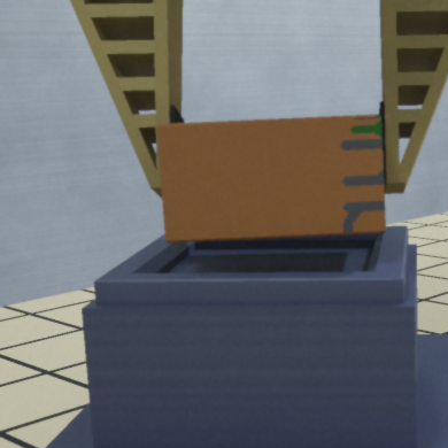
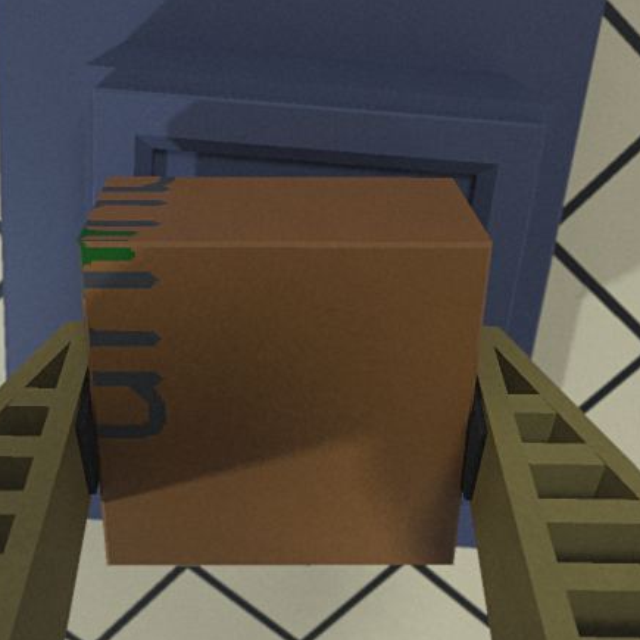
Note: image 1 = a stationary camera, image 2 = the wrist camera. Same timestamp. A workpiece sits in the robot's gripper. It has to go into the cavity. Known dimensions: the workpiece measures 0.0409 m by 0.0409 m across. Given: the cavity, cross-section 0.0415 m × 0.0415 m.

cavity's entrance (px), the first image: (270, 249)
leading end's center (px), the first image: (283, 227)
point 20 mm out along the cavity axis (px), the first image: (266, 152)
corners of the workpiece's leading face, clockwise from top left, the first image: (168, 243), (201, 222), (377, 214), (383, 233)
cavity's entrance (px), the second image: (300, 317)
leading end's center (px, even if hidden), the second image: (279, 328)
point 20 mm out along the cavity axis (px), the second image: (303, 384)
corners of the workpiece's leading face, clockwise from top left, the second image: (113, 179), (447, 180), (421, 457), (133, 457)
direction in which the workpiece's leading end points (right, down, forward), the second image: [-0.01, -0.44, 0.90]
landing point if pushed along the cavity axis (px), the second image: (279, 315)
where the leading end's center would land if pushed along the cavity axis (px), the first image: (284, 249)

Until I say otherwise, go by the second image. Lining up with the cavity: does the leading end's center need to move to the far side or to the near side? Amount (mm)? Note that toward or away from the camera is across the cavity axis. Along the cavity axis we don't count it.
0.4 mm to the far side

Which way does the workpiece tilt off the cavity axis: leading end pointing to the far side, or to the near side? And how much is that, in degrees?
4 degrees to the near side

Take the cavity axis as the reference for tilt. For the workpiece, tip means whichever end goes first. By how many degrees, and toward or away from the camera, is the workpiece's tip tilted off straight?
4 degrees, toward the camera.

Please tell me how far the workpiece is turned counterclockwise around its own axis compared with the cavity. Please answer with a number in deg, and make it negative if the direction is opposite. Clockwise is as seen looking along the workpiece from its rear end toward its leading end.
4

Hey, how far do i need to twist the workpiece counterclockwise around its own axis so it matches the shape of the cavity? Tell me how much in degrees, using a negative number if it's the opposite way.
-4

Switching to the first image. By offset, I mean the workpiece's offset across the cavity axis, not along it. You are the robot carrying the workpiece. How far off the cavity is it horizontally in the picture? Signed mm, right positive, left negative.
+2.8 mm

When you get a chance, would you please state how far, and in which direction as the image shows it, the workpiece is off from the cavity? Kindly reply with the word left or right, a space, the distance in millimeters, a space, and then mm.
right 2.8 mm

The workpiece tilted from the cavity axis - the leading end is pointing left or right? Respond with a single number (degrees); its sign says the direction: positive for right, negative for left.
1

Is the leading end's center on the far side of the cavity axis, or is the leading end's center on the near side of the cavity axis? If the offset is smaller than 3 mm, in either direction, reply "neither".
neither
